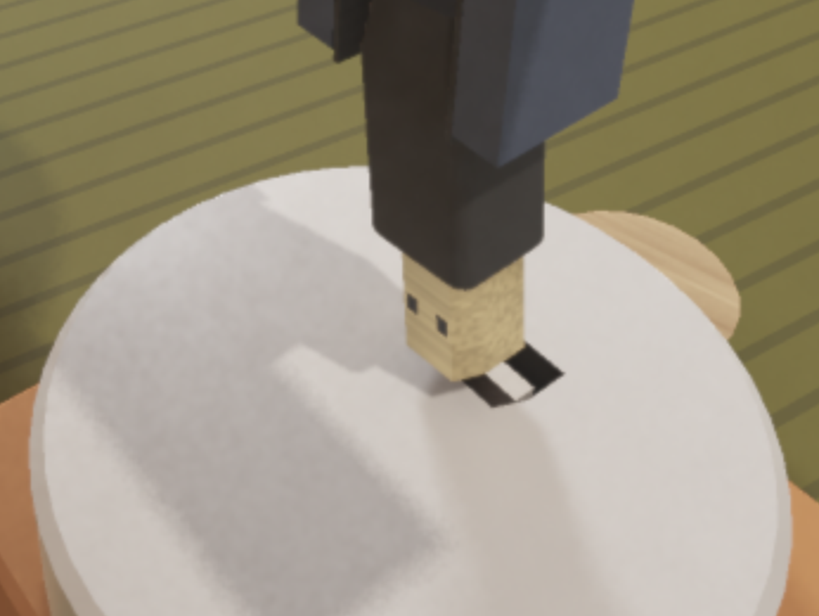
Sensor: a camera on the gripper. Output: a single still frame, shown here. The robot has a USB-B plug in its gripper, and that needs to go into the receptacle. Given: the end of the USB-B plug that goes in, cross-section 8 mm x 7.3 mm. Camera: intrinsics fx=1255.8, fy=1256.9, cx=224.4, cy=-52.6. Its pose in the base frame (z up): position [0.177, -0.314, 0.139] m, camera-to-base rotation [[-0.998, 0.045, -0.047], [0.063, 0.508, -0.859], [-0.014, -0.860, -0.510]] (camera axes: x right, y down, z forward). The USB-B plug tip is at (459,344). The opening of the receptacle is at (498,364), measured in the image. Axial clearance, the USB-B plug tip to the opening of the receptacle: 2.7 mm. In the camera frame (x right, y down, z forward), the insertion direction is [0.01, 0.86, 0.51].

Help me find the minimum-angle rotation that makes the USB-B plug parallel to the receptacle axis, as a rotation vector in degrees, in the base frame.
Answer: [-4, -5, 0]

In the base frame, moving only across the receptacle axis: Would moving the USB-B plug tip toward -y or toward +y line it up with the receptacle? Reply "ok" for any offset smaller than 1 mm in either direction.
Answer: ok

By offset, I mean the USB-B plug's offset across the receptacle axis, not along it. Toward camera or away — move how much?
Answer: 1.1 mm away from the camera.

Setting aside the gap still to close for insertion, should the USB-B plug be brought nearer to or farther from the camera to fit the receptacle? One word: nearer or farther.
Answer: farther

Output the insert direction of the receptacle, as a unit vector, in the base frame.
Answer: [0.00, 0.00, -1.00]

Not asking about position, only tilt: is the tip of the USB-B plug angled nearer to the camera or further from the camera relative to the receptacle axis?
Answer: nearer

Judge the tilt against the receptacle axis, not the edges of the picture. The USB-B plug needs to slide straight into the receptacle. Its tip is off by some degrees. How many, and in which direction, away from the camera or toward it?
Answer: 2 degrees, toward the camera.
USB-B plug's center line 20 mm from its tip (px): (454,157)
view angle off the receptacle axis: 42°
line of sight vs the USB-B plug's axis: 45°
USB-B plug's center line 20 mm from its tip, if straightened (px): (480,166)
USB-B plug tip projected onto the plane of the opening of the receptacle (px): (457,365)
